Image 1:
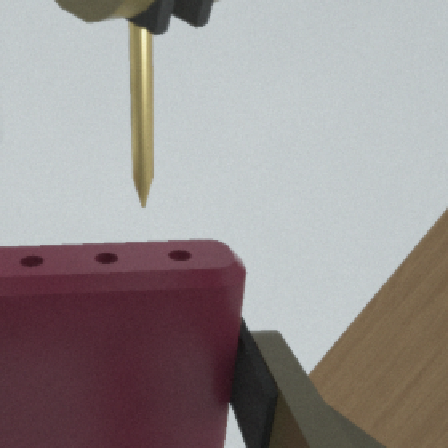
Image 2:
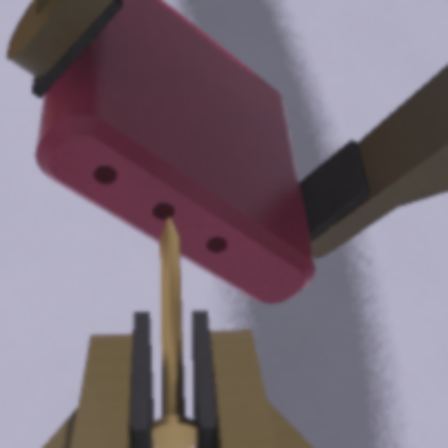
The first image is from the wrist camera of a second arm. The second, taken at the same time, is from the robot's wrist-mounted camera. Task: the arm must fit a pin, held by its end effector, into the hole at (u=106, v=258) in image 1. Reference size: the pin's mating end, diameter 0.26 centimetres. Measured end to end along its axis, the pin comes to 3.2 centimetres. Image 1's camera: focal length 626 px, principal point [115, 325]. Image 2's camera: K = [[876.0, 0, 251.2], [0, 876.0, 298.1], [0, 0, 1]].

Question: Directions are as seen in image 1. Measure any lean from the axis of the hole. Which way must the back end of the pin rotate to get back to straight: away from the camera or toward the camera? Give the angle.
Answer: Toward the camera, 2°
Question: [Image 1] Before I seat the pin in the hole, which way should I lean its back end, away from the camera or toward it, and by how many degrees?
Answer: Toward the camera, by 2 degrees.
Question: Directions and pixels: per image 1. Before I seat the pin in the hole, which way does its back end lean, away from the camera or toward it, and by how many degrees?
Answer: Away from the camera, by 2 degrees.
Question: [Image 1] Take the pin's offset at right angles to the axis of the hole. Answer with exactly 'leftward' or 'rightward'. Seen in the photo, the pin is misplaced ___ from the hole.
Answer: rightward
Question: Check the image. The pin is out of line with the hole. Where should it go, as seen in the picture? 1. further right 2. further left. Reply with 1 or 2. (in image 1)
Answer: 2
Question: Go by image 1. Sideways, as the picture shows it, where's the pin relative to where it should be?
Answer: Too far right
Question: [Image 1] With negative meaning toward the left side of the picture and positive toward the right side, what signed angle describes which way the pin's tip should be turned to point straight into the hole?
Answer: -2°
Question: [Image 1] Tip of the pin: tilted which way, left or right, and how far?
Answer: 2° to the right
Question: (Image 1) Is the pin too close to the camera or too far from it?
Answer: Too close
